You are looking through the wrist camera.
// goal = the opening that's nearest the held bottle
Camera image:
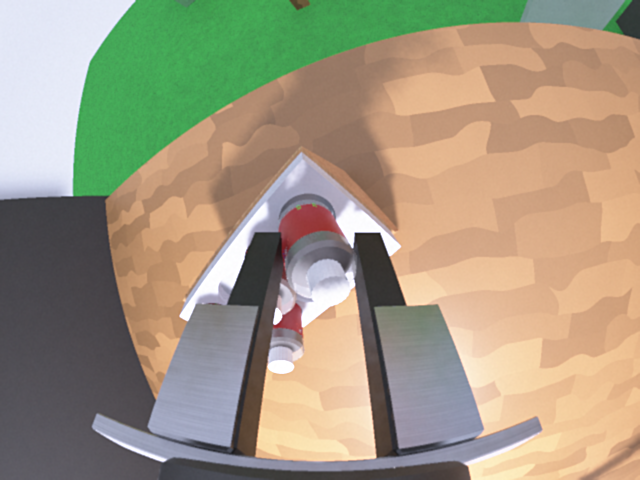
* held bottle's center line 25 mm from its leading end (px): (313, 245)
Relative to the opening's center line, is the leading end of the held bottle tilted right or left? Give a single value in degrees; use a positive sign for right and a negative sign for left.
-7
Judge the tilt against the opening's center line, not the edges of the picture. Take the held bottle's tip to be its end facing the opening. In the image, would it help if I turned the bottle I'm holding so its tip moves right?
Yes
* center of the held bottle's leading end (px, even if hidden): (305, 224)
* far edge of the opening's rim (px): (310, 243)
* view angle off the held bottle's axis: 30 degrees
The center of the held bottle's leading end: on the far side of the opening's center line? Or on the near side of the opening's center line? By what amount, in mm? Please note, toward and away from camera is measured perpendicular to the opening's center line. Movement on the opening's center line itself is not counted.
far side, 0.4 mm
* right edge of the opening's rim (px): (335, 216)
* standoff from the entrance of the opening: 4.3 mm
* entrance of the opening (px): (307, 220)
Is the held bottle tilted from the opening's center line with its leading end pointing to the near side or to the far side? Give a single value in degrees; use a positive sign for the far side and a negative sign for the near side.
-1
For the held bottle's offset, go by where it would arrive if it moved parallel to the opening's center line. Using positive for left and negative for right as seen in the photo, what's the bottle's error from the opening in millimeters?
+1.6 mm
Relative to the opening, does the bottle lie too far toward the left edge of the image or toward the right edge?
It lies too far toward the left edge.
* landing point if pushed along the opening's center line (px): (305, 220)
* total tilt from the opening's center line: 7 degrees
